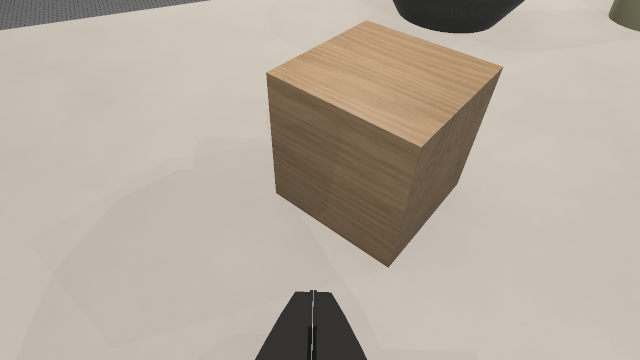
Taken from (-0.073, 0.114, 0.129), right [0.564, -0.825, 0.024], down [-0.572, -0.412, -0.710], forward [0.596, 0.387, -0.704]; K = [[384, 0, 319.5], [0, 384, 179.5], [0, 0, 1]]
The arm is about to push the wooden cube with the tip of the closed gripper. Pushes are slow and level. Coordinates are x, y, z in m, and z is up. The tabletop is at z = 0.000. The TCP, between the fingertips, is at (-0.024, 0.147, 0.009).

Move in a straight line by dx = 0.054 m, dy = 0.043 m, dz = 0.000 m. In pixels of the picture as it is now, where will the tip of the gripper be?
(303, 170)

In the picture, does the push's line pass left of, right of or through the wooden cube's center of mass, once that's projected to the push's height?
Left of it

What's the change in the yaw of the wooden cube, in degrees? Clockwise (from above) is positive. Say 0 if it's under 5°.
26

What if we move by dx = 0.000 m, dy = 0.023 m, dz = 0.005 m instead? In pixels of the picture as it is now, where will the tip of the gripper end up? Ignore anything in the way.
(258, 270)
